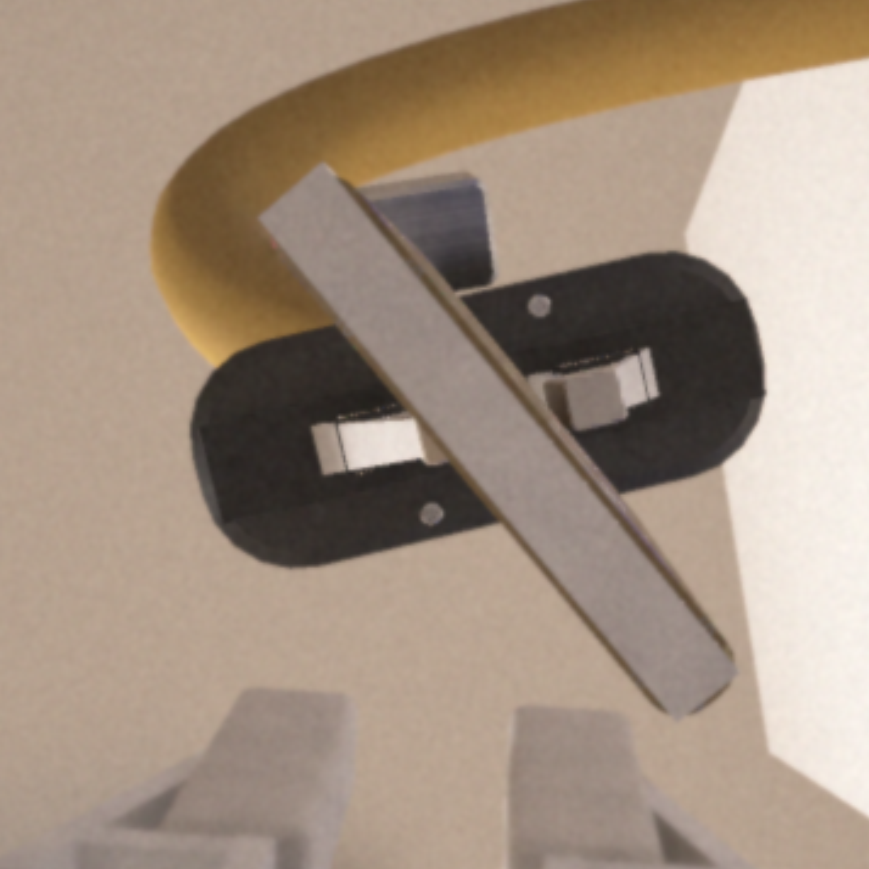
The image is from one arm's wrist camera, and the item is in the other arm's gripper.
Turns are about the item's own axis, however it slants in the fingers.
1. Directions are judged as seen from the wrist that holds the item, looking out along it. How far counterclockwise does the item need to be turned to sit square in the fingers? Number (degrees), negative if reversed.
27
